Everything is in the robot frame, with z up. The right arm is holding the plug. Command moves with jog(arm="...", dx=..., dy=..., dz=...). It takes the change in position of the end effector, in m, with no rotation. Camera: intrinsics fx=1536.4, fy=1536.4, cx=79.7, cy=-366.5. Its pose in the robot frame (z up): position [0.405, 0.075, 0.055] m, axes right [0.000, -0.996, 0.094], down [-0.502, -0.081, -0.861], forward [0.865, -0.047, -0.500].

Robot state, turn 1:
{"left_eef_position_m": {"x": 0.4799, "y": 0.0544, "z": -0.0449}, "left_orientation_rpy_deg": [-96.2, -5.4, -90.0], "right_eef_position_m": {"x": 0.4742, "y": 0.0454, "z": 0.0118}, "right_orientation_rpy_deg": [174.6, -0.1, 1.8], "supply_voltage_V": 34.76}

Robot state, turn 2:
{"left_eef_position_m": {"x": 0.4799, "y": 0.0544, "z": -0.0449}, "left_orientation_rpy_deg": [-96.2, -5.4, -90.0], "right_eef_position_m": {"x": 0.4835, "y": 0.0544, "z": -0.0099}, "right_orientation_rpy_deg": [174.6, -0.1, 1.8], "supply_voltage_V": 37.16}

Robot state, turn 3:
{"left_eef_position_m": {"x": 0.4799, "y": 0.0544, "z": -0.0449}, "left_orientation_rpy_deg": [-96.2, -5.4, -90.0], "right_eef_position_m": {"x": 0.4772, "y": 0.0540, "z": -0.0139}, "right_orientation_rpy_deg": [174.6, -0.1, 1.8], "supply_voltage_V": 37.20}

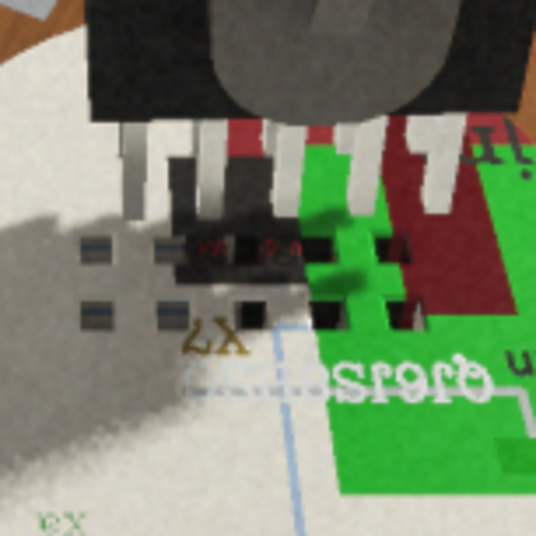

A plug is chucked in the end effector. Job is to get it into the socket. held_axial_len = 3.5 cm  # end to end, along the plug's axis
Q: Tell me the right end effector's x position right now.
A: 0.4772

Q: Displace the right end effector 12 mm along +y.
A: jog(arm="right", dx=0.0000, dy=0.0120, dz=0.0000)
